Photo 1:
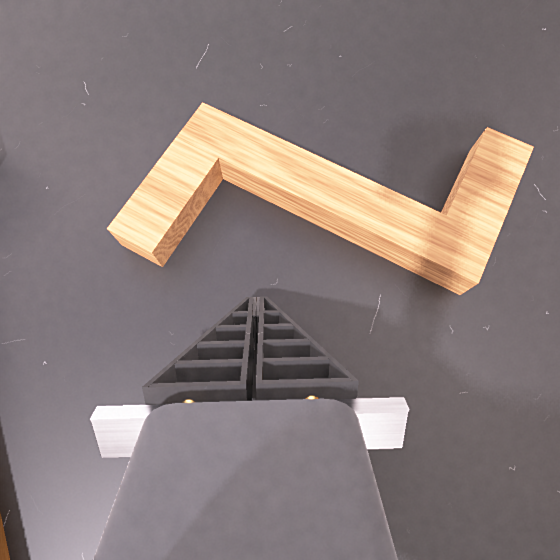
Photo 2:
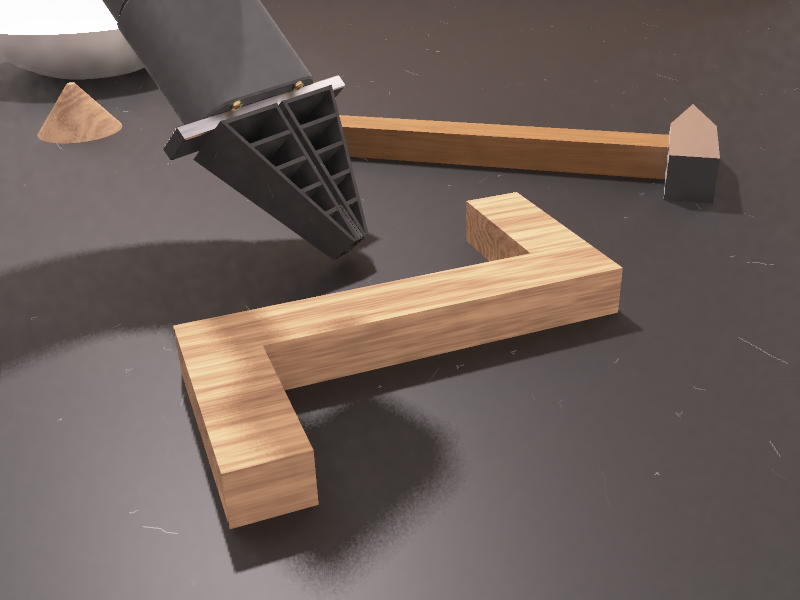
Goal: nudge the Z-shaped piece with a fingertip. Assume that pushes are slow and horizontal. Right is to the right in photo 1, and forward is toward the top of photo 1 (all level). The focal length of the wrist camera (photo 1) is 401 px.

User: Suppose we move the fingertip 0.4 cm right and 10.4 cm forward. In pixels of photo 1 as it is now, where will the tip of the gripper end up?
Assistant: [268, 119]

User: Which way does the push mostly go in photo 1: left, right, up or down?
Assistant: up

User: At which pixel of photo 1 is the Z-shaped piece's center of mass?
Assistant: [327, 196]

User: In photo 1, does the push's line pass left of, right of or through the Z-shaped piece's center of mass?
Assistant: Left of it

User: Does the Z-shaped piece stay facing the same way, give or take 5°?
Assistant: No.

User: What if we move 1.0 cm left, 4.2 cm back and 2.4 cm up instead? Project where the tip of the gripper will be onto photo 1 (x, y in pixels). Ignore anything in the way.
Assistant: [224, 413]

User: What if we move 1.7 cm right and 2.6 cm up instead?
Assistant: [298, 296]

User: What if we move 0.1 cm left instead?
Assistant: [254, 313]
